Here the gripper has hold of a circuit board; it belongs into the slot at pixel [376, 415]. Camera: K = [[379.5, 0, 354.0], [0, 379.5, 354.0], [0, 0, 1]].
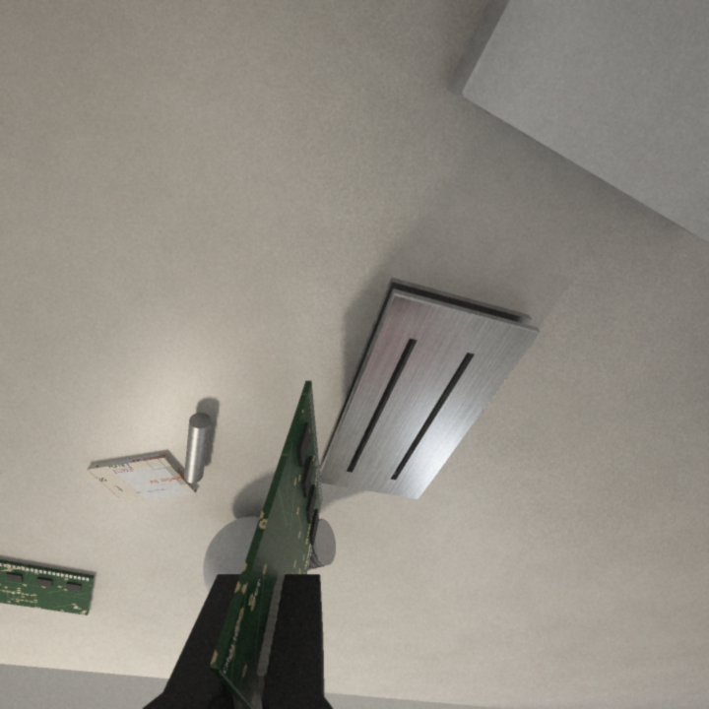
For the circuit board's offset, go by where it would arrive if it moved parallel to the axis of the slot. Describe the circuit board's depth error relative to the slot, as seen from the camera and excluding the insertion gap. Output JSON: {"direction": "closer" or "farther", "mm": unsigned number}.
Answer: {"direction": "farther", "mm": 13}
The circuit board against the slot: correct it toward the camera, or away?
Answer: toward the camera
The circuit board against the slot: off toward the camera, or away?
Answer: away
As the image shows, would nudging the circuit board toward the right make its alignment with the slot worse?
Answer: No
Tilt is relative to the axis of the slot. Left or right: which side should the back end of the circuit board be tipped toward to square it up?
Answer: Right
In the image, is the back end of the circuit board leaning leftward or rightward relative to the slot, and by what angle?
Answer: Leftward, 7°
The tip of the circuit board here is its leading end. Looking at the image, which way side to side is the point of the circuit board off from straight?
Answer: Right
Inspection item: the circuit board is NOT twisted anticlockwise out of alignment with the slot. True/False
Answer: False
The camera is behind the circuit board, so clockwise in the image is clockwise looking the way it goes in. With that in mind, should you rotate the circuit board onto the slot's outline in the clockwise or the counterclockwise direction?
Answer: Rotate it in the clockwise direction.
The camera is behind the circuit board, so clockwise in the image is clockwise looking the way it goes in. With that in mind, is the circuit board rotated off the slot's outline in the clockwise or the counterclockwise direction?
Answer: It's rotated off in the counterclockwise direction.
